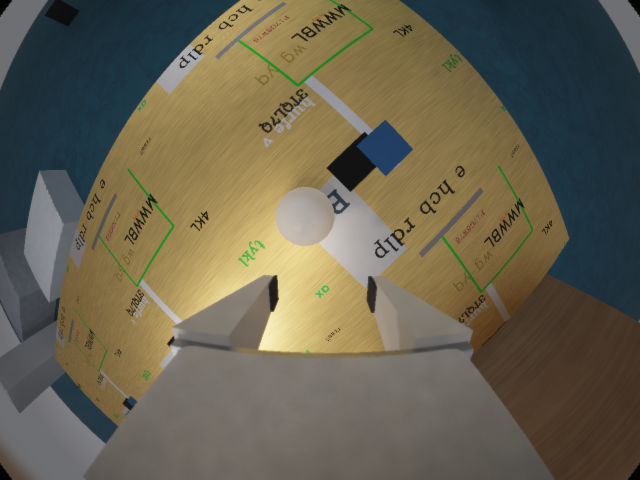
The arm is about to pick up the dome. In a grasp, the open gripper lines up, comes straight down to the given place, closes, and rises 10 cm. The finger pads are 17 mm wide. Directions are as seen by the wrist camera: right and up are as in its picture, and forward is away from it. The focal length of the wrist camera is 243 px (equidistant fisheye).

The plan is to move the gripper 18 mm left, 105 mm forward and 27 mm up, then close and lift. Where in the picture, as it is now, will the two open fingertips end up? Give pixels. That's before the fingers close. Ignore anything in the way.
(278, 242) and (331, 243)

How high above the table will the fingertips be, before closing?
16 mm

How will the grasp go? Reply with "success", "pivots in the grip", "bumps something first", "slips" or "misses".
slips

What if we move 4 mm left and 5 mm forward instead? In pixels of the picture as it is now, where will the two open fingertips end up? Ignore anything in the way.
(273, 286) and (359, 287)

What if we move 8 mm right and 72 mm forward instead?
(299, 272) and (360, 272)
